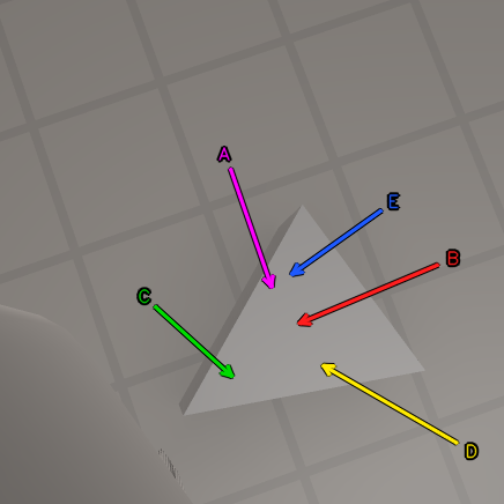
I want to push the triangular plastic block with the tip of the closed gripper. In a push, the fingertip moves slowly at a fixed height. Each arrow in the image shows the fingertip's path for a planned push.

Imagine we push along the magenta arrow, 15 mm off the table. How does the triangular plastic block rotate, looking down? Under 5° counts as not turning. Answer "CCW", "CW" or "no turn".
CW
